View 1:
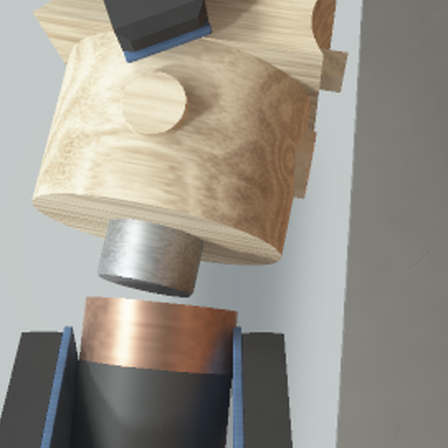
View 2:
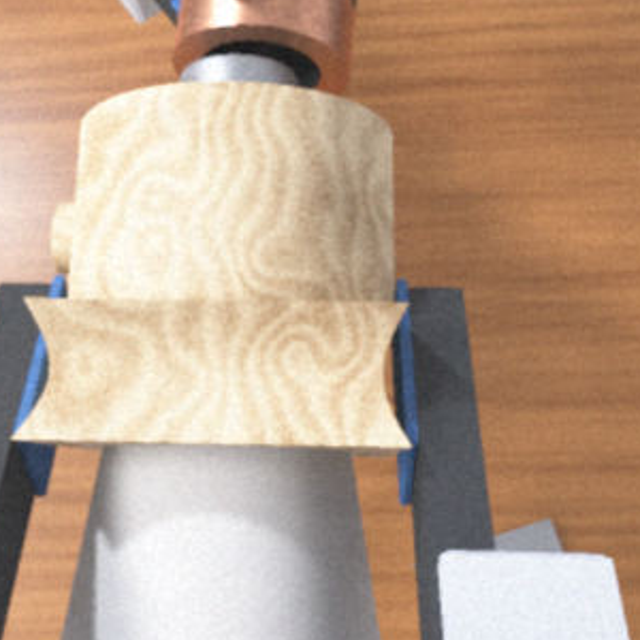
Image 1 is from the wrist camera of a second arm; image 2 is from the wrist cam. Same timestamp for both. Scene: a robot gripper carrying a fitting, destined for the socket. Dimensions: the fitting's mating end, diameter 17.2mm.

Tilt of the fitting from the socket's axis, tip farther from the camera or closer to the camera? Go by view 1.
Closer

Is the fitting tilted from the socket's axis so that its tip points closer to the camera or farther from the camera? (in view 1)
Closer

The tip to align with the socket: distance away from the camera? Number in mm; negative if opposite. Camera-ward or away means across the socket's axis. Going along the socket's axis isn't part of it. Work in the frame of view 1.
2.2

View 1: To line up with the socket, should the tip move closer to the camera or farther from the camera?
Farther

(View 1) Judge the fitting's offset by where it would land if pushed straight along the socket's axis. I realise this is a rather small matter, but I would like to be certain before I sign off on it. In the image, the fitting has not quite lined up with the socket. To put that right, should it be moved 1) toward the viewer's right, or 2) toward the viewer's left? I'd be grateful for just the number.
1

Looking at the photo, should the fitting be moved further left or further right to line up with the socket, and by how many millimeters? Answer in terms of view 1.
Further right, 3.4 mm
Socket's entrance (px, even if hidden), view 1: (161, 304)
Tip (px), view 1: (144, 286)
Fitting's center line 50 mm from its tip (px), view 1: (204, 23)
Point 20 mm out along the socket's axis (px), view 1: (173, 193)
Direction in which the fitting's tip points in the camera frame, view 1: [-0.21, 0.96, -0.18]
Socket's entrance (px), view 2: (260, 71)
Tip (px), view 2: (239, 77)
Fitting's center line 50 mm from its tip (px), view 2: (228, 426)
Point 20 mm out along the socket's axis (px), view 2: (245, 194)
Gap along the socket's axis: 2.8 mm
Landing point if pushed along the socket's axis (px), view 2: (241, 60)
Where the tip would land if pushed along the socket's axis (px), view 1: (142, 302)

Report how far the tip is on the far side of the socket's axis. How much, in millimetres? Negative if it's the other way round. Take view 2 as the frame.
-2.6

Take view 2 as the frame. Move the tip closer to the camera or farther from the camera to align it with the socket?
Farther
